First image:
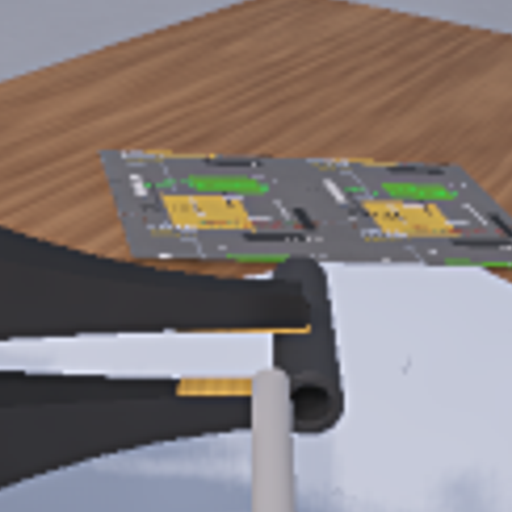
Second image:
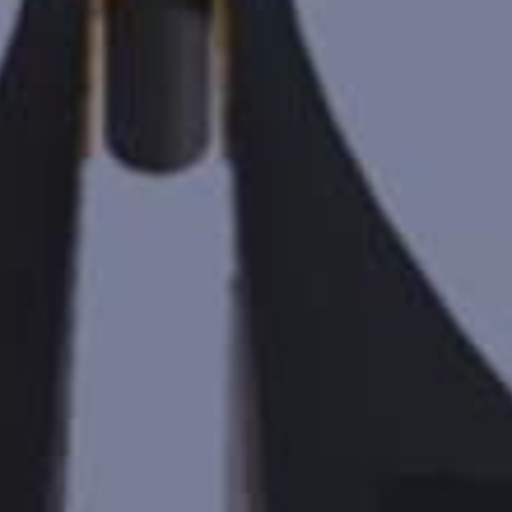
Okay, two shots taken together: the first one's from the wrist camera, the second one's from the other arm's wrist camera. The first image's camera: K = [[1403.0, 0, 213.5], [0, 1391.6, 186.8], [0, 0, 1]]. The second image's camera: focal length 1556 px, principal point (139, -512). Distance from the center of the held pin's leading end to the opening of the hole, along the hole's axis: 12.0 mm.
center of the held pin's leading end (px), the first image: (270, 384)
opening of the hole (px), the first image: (309, 405)
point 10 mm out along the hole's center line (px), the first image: (312, 437)
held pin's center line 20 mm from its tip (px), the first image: (272, 455)
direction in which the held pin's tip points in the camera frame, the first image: [0.03, -0.30, 0.95]
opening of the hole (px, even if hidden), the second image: (157, 138)
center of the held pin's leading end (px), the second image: (255, 286)
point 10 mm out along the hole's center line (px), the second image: (156, 222)
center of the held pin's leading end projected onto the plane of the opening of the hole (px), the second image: (258, 184)
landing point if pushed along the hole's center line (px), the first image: (269, 348)
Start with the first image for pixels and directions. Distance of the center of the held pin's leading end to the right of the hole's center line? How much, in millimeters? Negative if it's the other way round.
-5.3
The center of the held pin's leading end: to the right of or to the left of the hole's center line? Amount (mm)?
5.3 mm left
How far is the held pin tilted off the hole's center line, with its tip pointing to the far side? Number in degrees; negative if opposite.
0
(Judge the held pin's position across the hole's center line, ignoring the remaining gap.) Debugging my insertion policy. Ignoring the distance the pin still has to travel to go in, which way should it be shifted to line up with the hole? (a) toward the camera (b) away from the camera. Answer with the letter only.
b
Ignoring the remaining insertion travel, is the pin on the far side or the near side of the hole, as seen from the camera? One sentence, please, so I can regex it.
It is on the near side.
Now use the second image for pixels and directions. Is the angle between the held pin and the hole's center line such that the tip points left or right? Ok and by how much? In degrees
0°
